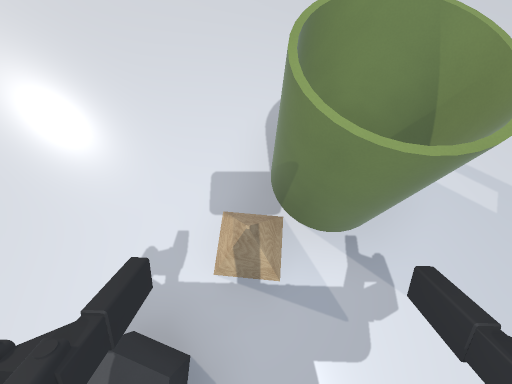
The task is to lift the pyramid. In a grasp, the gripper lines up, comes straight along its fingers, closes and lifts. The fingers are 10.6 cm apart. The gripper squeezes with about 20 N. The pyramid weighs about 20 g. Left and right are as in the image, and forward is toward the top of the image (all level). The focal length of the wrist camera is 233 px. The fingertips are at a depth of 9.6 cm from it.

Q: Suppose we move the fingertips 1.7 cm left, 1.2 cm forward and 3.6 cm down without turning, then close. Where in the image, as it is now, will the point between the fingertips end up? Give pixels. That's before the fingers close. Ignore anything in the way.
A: (243, 257)

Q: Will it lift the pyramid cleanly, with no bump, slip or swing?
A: No

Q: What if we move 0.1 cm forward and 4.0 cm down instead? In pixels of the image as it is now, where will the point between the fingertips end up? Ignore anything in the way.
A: (273, 278)

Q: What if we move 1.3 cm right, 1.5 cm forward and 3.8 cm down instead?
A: (295, 253)

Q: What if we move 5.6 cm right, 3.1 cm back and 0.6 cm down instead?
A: (427, 364)

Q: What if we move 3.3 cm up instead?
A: (291, 272)
